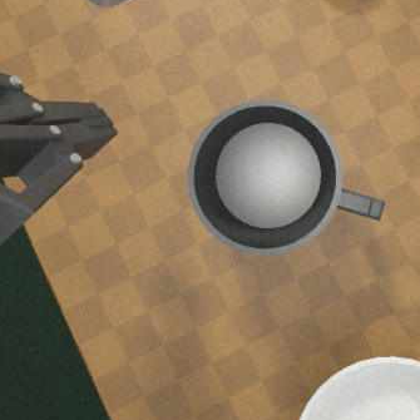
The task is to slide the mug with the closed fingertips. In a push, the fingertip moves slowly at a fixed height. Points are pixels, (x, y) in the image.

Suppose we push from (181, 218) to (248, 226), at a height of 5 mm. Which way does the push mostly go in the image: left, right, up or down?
right

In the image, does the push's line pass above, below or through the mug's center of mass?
Below it

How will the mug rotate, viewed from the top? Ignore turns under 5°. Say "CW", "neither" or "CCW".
CCW
